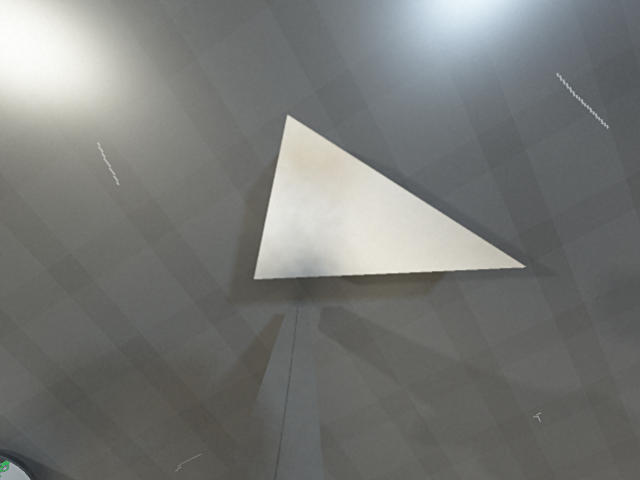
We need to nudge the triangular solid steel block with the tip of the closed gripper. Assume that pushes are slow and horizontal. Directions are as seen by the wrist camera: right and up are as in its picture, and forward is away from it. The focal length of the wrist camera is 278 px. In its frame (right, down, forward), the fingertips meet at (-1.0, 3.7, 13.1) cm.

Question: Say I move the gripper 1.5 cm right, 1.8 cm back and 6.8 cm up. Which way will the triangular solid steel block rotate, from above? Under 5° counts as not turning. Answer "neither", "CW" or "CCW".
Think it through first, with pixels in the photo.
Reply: The push goes from (298, 317) to (331, 161).
In the photo, it goes mostly up.
The center of mass is at (352, 215).
The push's line passes left of the center of mass.
Pushing up, left of the center of mass, turns it clockwise.
Answer: CW
